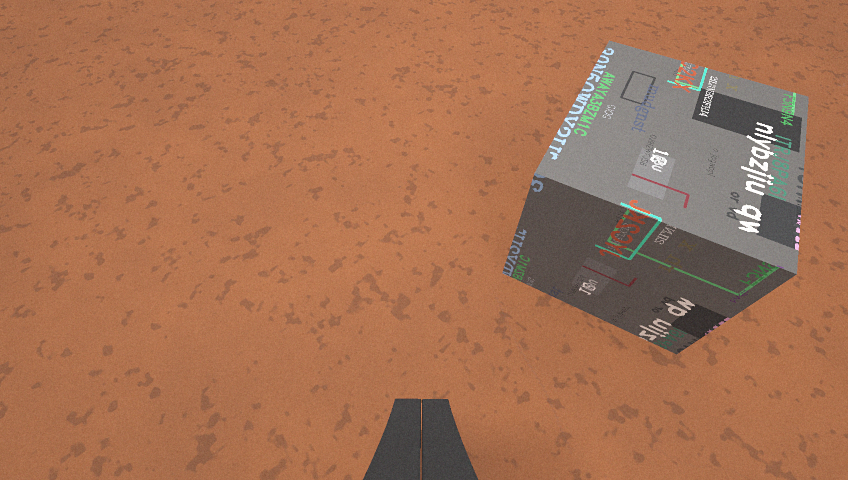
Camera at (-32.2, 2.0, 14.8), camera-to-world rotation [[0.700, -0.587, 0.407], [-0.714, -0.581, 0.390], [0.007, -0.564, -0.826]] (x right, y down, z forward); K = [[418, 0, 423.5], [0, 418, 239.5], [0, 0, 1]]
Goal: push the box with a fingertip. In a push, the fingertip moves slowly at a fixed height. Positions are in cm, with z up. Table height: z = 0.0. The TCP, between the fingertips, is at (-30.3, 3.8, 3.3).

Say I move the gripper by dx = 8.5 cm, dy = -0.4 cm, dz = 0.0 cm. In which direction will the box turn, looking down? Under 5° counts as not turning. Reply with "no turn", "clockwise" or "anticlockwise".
no turn

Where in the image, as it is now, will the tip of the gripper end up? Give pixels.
(606, 227)

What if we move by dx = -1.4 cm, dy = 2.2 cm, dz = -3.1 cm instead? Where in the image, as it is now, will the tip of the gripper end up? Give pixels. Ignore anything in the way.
(342, 410)

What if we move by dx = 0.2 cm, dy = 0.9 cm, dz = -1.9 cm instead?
(406, 393)
